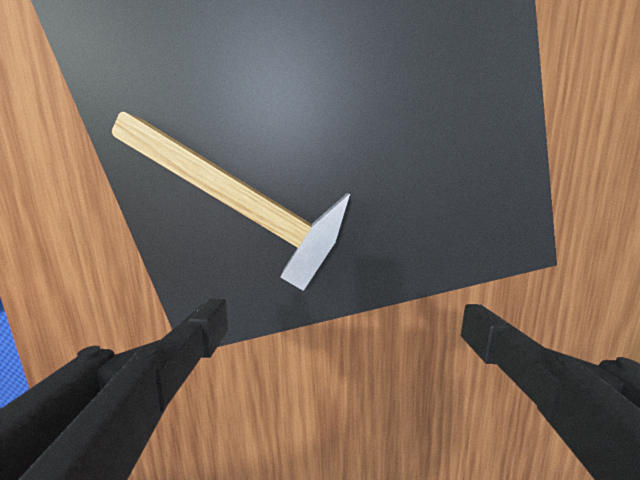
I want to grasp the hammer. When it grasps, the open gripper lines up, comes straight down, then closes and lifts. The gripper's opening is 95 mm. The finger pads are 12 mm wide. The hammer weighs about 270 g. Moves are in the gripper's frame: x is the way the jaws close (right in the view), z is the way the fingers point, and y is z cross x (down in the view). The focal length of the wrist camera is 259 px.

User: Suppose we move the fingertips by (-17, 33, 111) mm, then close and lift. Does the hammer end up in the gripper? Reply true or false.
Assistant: false

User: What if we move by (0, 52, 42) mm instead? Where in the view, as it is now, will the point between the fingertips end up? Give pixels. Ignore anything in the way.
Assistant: (335, 360)

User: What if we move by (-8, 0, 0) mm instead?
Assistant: (324, 317)

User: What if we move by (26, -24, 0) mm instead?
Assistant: (413, 263)

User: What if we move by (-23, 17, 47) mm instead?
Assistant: (298, 302)

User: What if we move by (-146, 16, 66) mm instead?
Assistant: (117, 285)

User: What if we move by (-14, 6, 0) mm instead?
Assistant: (309, 329)

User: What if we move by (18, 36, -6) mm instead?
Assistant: (384, 405)

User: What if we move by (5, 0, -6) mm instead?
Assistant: (357, 325)
